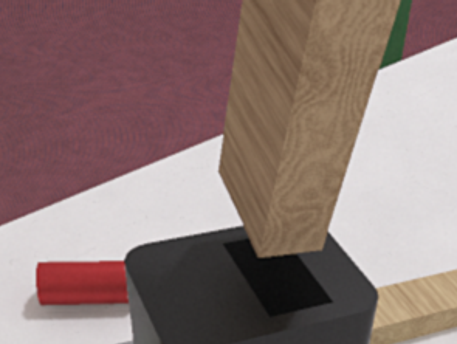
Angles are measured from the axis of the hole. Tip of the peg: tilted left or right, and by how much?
Left by 7°
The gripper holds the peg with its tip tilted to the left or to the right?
The tip is tilted to the left.
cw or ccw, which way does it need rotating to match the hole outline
ccw
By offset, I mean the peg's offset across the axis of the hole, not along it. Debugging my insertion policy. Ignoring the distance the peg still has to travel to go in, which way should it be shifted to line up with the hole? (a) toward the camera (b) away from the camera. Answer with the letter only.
a
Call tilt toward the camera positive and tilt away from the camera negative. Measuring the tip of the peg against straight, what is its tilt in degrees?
-7°
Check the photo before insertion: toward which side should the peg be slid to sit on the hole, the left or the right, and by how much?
The right, 3.1 mm
